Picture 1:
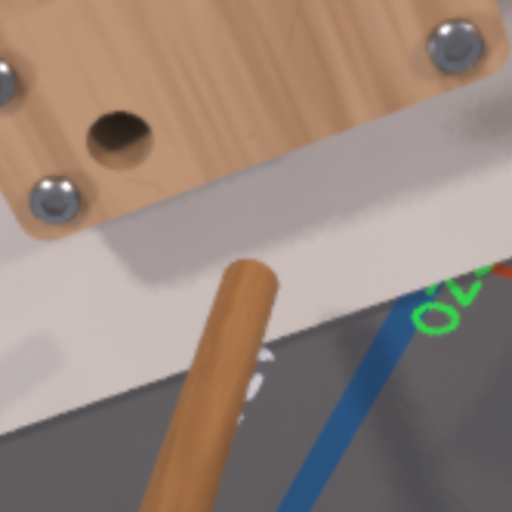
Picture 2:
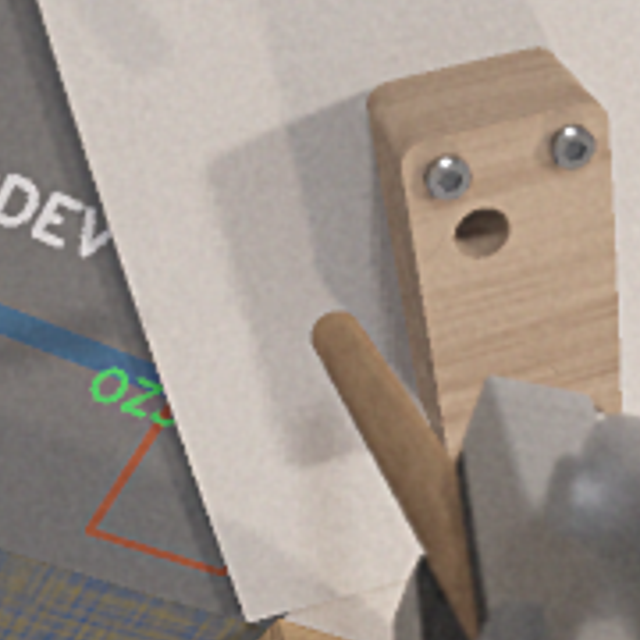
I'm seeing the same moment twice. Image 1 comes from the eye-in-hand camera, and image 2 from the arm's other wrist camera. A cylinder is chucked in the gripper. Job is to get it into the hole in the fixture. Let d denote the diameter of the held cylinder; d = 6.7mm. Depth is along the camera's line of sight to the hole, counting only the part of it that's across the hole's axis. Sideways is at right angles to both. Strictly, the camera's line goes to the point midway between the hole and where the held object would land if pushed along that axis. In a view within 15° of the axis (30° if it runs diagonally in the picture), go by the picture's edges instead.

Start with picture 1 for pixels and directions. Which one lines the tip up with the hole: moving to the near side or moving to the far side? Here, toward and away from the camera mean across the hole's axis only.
Near side

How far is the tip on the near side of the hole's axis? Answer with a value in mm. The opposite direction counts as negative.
-18

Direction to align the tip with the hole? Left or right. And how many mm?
Left, 14 mm

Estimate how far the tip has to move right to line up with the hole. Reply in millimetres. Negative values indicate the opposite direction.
-14

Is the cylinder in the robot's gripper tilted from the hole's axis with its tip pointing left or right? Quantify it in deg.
Right, 16°

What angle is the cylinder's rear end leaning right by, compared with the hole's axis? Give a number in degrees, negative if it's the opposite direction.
-16

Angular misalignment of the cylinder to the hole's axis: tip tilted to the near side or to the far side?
Near side

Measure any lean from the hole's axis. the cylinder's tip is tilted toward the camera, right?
yes
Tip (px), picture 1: x=251, y=280
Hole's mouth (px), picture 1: x=120, y=141
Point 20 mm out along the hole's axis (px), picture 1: x=119, y=236
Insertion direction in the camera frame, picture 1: [0.01, -0.54, 0.84]
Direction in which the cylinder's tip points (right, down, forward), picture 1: [0.28, -0.58, 0.77]
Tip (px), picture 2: x=336, y=334
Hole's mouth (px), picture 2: x=482, y=233
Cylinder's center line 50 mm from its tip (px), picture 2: x=440, y=507
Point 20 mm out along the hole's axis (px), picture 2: x=533, y=319
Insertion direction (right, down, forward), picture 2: [-0.22, -0.60, 0.77]
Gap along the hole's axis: 3 mm
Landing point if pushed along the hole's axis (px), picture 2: x=330, y=320
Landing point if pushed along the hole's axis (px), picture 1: x=249, y=264

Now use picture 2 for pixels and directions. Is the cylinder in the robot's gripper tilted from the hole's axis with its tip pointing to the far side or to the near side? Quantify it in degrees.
Far side, 15°

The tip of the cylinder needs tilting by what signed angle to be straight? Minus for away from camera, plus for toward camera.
+15°
